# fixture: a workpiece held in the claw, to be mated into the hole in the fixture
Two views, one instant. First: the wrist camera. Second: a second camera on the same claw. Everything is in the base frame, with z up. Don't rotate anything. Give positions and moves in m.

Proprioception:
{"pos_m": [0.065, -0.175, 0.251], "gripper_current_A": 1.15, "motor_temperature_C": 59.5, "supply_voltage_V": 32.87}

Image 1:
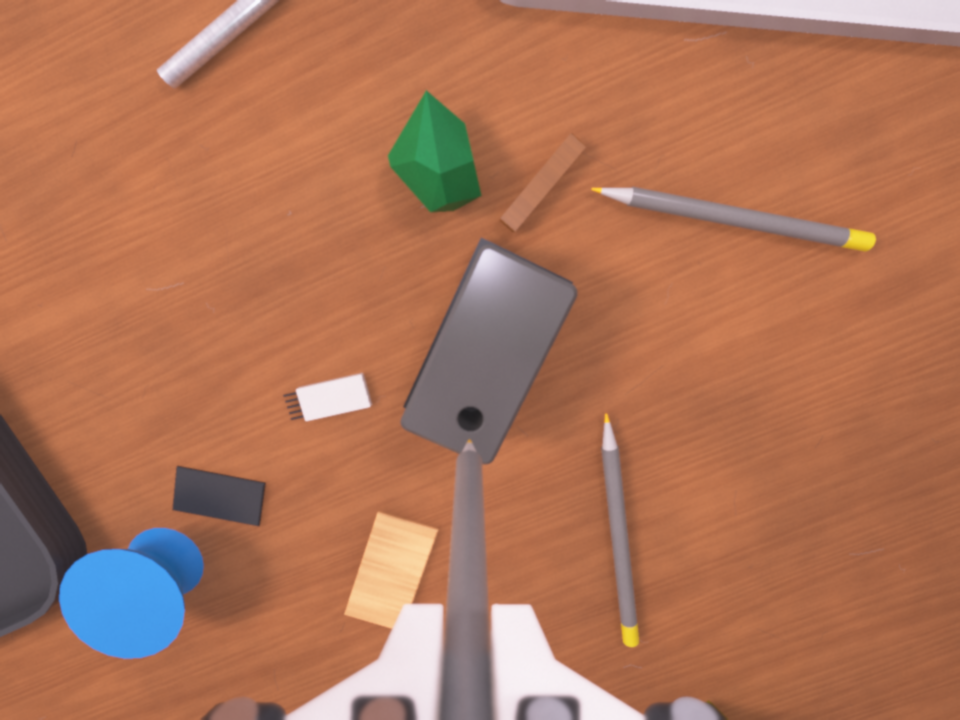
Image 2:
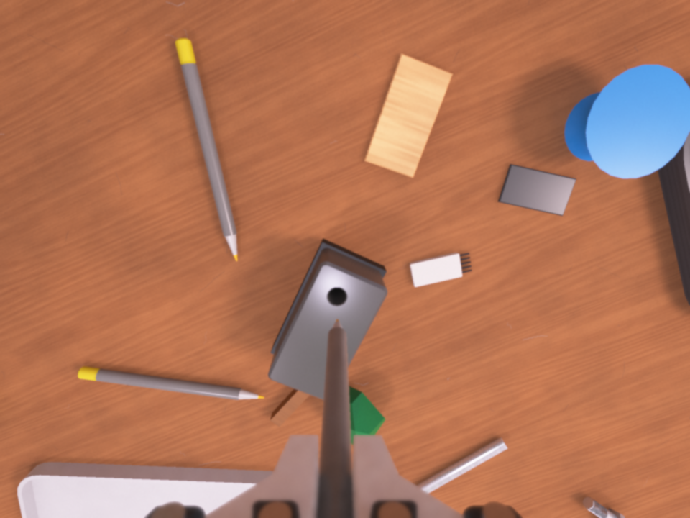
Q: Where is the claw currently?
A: [0.065, -0.175, 0.251]
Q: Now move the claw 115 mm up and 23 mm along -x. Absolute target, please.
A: [0.042, -0.175, 0.366]
